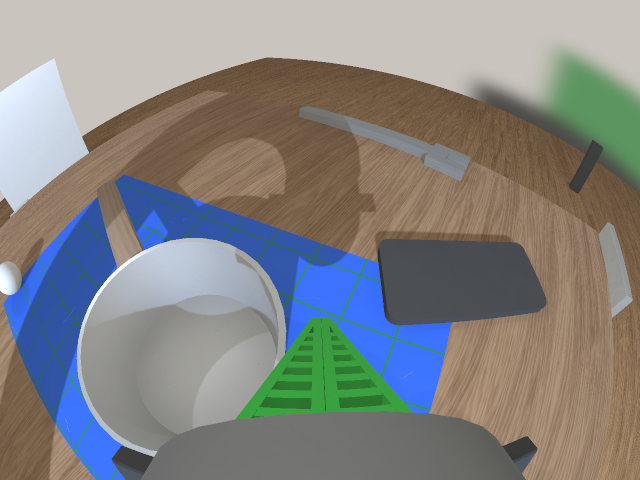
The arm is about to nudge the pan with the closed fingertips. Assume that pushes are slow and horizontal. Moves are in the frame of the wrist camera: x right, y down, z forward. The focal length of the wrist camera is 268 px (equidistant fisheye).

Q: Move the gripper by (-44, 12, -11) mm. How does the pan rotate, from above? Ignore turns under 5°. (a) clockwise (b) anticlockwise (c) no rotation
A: a
